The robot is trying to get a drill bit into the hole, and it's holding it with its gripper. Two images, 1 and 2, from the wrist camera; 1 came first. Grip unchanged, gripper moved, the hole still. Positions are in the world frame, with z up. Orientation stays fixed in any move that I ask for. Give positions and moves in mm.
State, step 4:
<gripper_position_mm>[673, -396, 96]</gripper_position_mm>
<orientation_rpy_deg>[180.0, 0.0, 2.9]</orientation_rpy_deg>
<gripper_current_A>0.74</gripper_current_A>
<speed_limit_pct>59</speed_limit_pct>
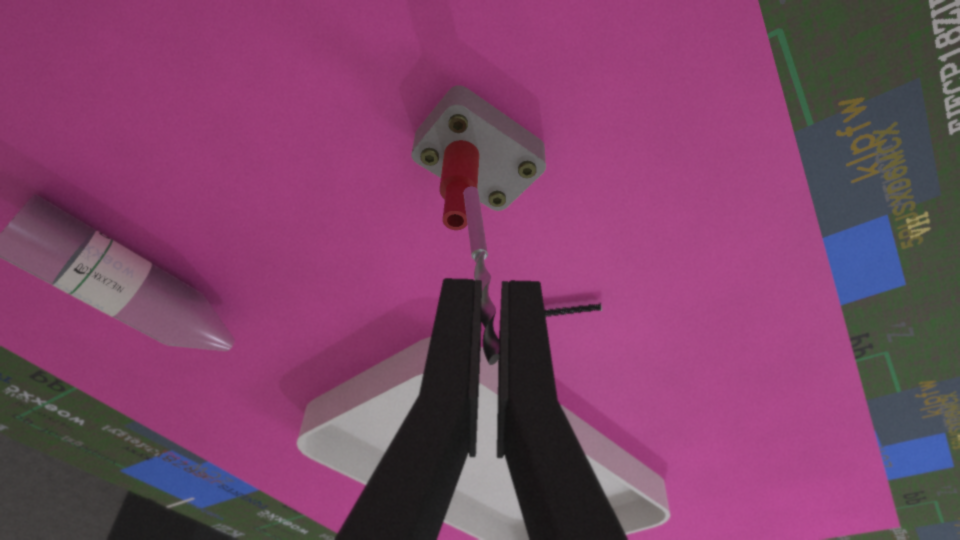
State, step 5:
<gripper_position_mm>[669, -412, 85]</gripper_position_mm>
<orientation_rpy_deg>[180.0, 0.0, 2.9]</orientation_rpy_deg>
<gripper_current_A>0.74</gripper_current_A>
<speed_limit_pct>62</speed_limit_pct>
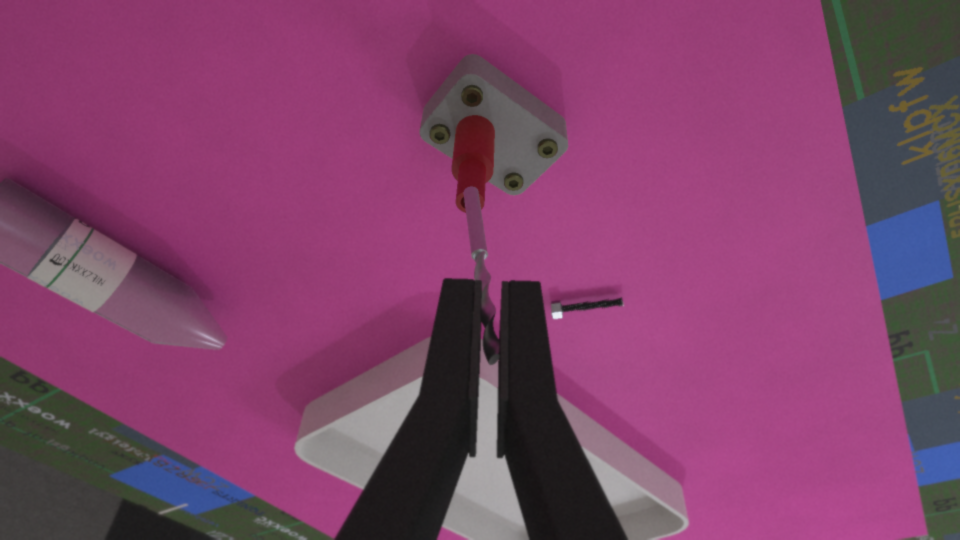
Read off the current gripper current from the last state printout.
0.74 A
